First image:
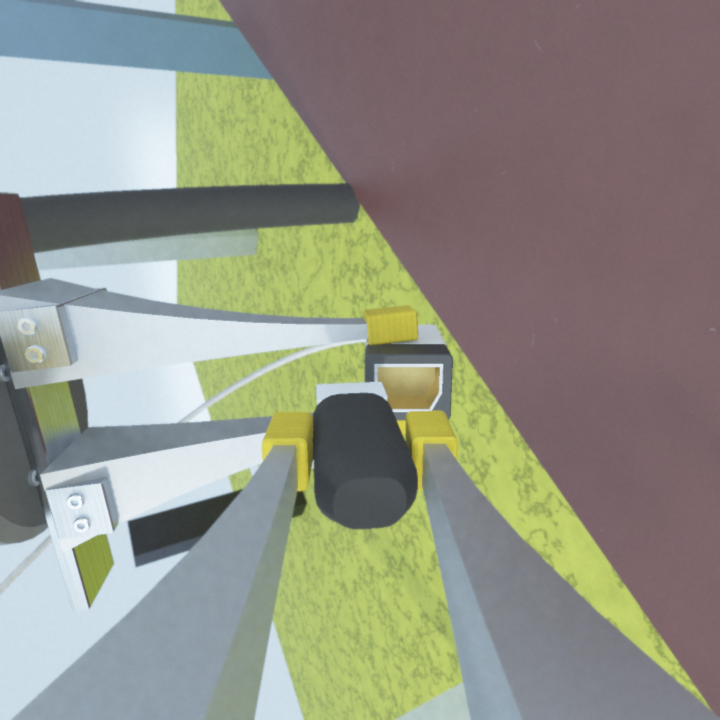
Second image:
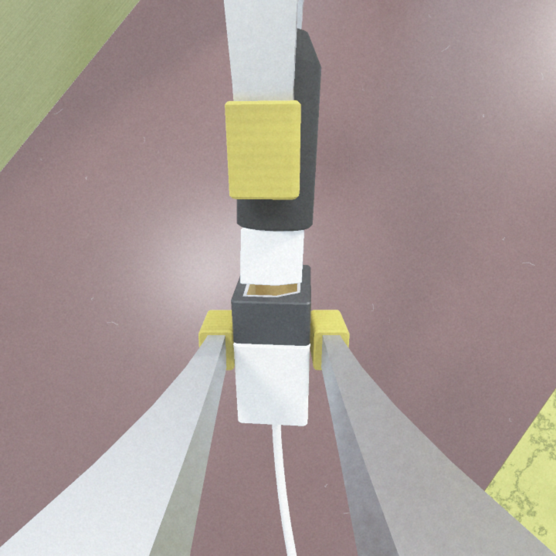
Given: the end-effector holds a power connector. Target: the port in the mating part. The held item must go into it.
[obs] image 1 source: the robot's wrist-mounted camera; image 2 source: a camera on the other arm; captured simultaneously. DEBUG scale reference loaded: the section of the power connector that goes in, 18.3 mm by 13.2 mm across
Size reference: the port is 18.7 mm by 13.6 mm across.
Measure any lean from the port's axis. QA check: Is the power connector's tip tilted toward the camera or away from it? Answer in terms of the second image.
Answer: The tip is tilted 7° toward the camera.

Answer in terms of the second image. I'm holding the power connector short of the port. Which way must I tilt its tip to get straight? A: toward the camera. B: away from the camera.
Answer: B

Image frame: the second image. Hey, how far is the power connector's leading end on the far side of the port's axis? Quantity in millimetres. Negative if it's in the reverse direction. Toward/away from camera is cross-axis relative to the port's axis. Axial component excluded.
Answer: -17.4

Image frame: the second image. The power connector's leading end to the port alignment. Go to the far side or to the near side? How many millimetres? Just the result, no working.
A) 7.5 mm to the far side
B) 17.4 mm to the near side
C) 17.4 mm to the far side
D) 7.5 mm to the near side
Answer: C
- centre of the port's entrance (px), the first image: x=408, y=388
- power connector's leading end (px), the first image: x=349, y=404
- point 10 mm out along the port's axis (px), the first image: x=410, y=399
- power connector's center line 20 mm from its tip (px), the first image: x=355, y=435
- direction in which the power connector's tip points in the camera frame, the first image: [-0.09, -0.29, 0.95]
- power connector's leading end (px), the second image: x=274, y=273
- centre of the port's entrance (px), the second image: x=274, y=281
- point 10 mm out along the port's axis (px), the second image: x=273, y=248
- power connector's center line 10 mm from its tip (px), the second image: x=275, y=232
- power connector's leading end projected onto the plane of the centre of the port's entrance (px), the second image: x=274, y=310
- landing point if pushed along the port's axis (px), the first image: x=350, y=392

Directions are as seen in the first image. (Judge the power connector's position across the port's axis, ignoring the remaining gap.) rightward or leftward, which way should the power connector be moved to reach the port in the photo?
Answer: rightward

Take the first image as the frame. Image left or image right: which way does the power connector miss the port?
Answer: Image left
